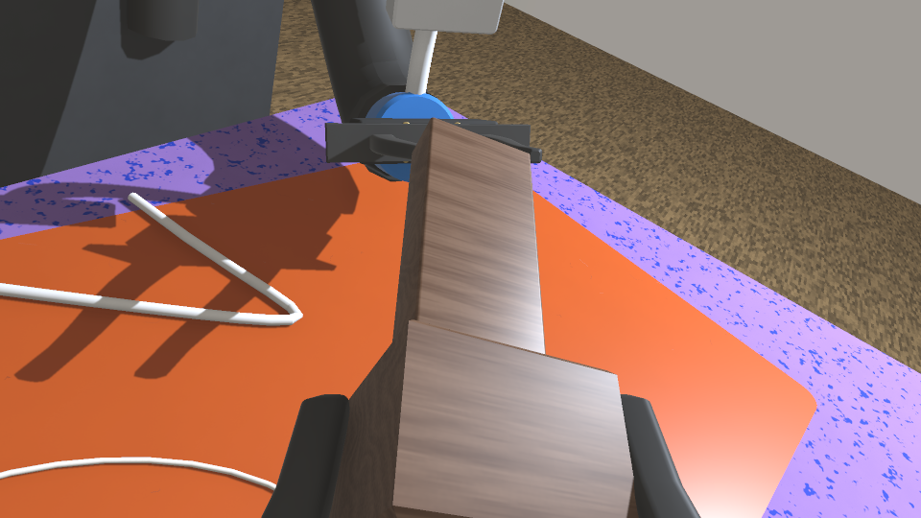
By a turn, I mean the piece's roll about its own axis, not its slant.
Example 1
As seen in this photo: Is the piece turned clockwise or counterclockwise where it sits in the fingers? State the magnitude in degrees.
Clockwise, 24.7°
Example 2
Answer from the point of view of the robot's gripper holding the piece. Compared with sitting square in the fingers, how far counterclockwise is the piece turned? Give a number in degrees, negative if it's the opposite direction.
-24.7
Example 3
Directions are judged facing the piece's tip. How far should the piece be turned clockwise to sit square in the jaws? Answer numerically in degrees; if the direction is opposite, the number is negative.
24.7
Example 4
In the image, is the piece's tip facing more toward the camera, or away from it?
Away
